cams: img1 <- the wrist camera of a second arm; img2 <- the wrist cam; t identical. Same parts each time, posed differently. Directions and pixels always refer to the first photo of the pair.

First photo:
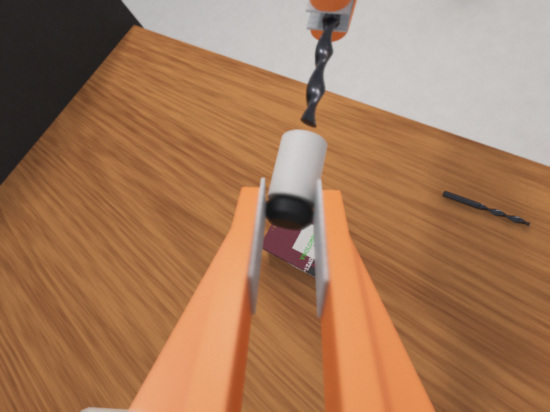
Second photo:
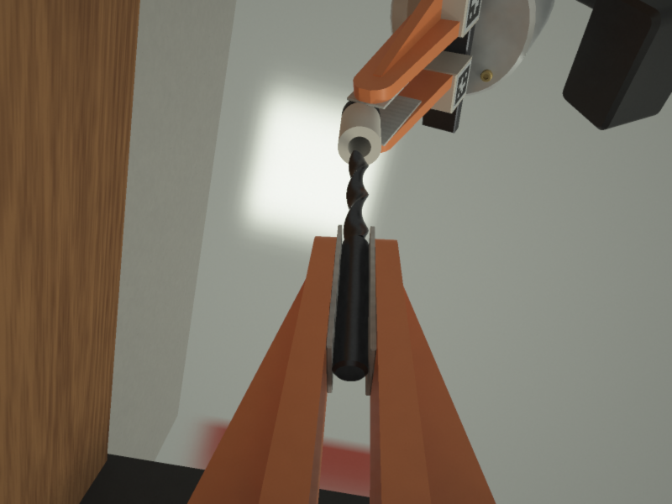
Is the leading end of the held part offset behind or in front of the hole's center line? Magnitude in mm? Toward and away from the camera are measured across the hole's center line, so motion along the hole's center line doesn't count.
0.0 mm
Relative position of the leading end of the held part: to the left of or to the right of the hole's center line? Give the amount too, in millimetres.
0.0 mm
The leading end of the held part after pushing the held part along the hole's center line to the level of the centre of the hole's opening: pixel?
(304, 142)
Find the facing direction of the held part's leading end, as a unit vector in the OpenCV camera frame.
[-0.22, 0.93, -0.29]
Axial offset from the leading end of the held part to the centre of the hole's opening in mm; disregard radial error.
6.3 mm

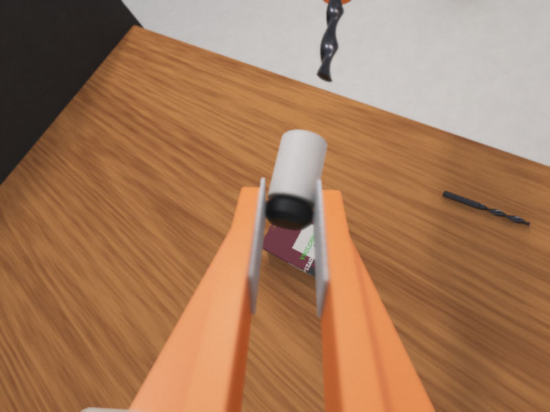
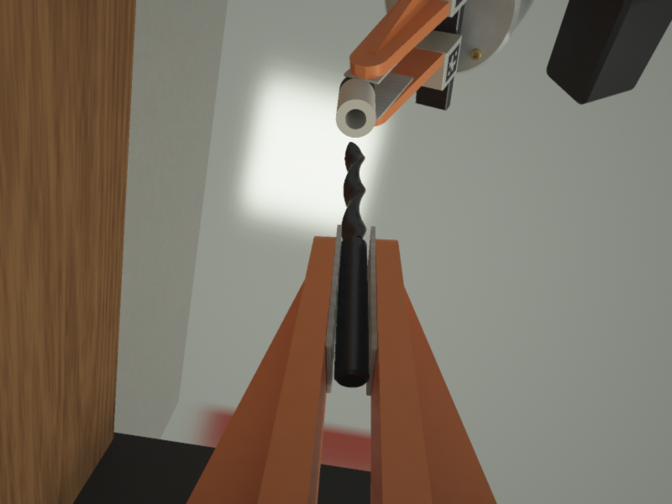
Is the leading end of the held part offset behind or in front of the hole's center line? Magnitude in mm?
0.4 mm in front
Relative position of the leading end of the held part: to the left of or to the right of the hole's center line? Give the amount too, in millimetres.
1.7 mm right
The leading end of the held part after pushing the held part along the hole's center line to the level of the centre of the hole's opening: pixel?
(310, 143)
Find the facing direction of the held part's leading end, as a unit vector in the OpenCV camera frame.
[-0.18, 0.94, -0.28]
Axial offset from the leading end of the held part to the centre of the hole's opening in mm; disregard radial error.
22.1 mm

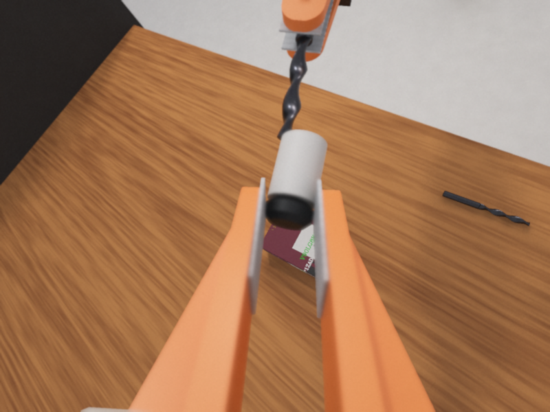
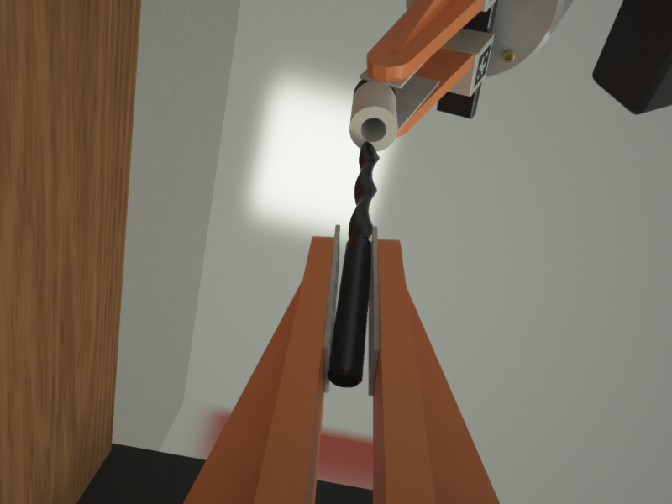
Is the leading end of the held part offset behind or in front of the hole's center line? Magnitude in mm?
1.4 mm behind
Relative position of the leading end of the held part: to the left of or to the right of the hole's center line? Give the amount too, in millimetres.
5.2 mm left
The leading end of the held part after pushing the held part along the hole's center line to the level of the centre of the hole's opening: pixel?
(285, 140)
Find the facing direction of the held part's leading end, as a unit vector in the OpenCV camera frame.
[-0.17, 0.93, -0.33]
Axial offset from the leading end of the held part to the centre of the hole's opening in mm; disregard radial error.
0.3 mm

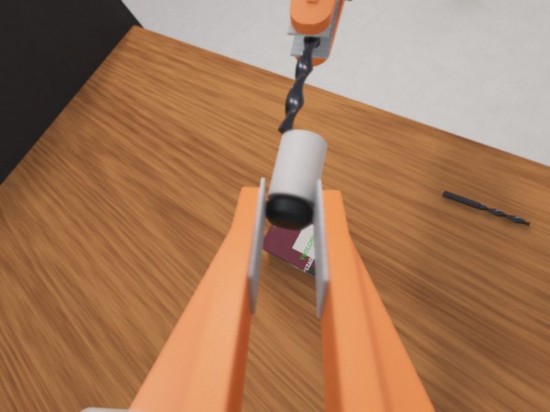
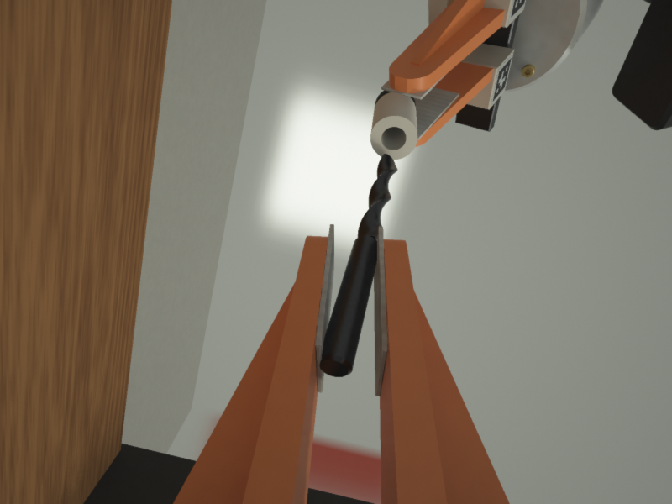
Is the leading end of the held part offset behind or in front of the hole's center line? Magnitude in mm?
1.6 mm behind
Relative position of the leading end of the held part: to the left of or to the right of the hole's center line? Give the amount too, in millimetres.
5.5 mm left
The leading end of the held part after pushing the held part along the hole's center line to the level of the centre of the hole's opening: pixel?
(284, 140)
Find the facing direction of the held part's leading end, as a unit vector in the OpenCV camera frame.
[-0.24, 0.89, -0.38]
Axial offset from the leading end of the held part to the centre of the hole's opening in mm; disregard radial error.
2.4 mm

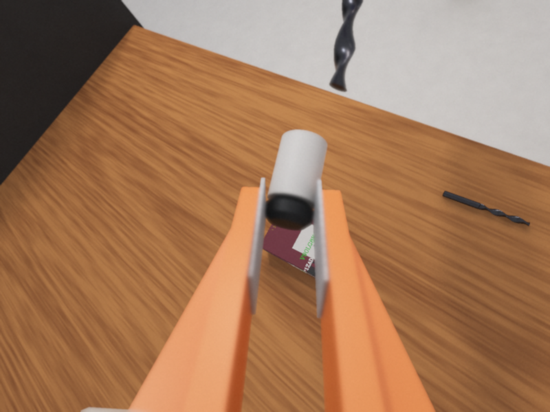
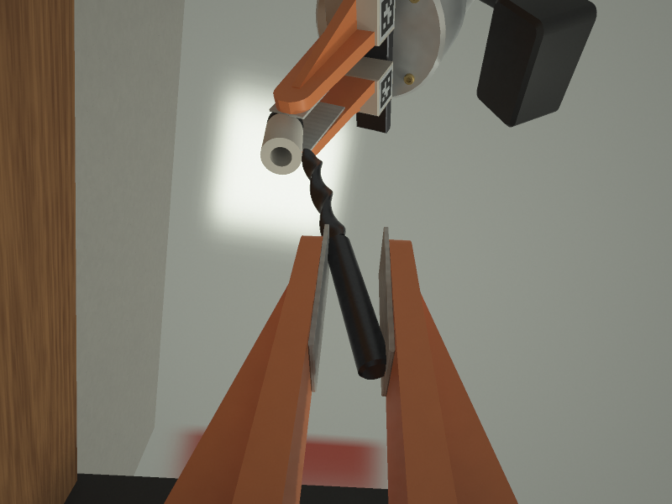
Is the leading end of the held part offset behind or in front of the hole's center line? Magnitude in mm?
10.0 mm in front
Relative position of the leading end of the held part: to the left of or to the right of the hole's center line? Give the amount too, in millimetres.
5.8 mm right
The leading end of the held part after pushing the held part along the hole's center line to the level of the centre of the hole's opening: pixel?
(330, 127)
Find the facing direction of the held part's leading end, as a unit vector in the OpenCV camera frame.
[-0.18, 0.97, -0.13]
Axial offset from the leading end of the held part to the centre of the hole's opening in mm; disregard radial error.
11.8 mm

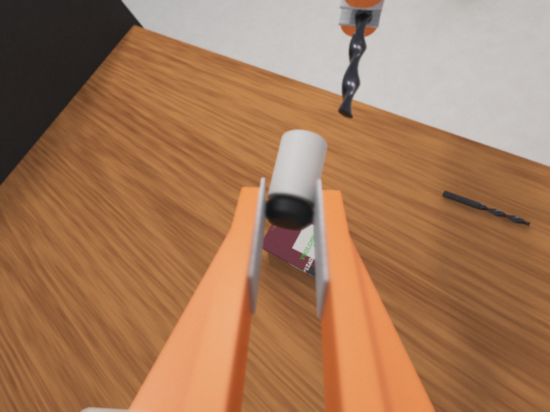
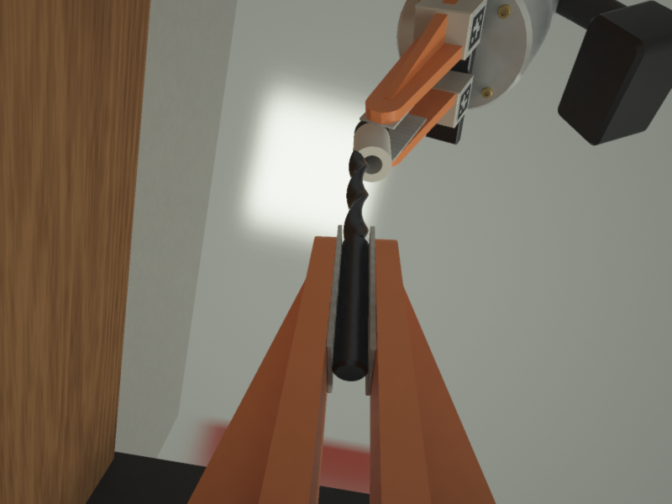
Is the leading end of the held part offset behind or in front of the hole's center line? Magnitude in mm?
3.4 mm behind
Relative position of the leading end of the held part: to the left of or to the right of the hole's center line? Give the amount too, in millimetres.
9.9 mm right
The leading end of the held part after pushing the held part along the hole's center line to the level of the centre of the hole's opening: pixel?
(338, 154)
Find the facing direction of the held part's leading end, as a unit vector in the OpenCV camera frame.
[-0.22, 0.93, -0.29]
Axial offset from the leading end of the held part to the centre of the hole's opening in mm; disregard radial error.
13.6 mm
